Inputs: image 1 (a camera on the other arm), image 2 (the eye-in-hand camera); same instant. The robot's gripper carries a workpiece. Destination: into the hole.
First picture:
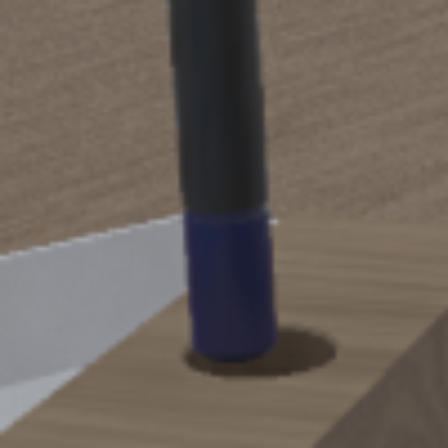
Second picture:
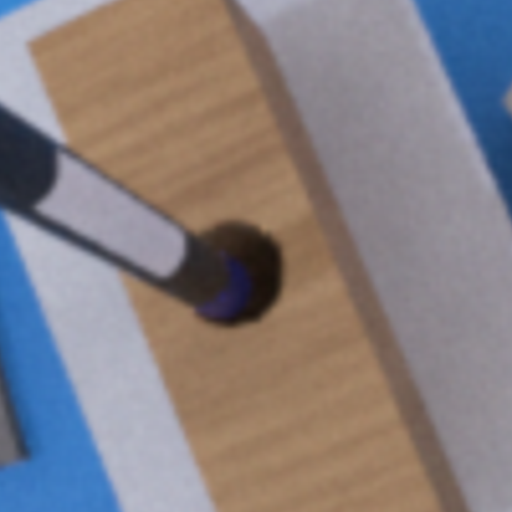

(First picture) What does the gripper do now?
Shift the workpiece 2.3 mm to the right. Then slide it straight in.
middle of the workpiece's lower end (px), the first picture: (235, 351)
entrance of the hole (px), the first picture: (260, 350)
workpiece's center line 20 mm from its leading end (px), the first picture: (221, 142)
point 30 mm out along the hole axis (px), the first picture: (240, 32)
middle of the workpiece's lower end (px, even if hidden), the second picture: (221, 288)
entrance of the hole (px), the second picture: (232, 274)
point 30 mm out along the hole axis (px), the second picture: (181, 241)
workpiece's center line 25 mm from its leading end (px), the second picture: (179, 263)
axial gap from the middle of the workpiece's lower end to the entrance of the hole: 0.1 mm
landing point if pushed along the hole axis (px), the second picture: (221, 288)
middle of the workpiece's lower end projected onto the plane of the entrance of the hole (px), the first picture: (235, 353)
